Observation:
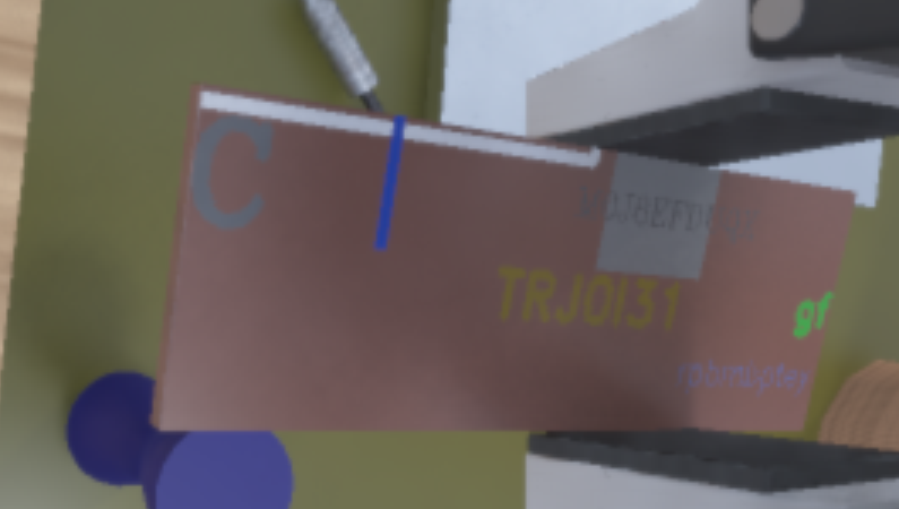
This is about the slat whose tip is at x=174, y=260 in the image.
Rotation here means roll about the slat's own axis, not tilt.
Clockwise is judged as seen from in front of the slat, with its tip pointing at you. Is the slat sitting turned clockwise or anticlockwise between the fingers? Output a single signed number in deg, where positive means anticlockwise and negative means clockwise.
-11
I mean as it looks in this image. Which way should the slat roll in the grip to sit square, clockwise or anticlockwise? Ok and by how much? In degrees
anticlockwise, 11°
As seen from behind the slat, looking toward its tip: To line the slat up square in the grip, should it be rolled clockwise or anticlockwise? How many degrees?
clockwise, 11°
